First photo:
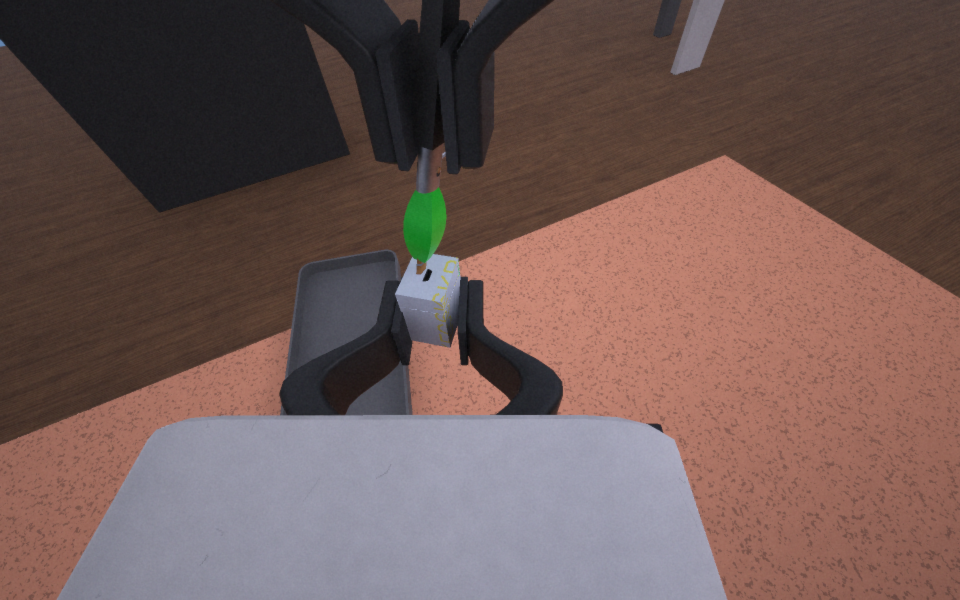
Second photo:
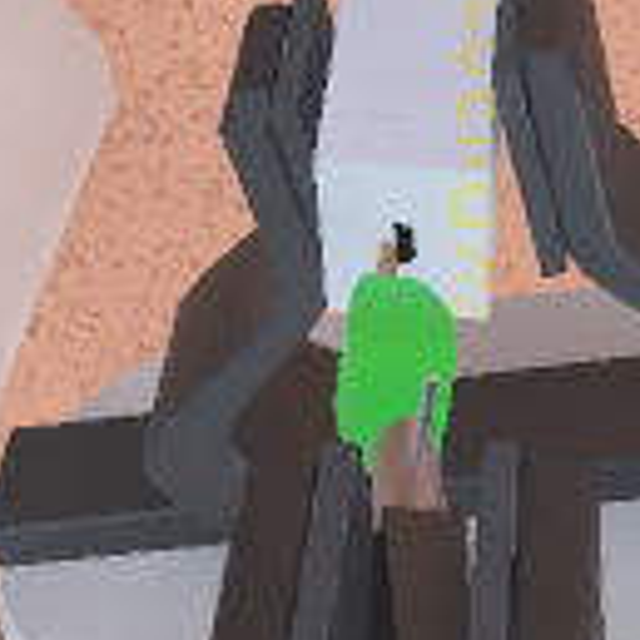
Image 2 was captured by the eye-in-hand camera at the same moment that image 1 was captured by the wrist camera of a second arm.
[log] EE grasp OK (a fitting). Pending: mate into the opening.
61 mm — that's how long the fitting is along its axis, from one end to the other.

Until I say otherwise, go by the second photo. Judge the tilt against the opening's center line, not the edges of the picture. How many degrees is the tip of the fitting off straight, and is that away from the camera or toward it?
13°, away from the camera

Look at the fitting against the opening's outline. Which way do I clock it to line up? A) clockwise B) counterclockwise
B

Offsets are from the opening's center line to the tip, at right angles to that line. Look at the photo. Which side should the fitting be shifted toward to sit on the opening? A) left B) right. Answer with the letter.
B

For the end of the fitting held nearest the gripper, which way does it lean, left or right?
right

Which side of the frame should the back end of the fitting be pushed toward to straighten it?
Left
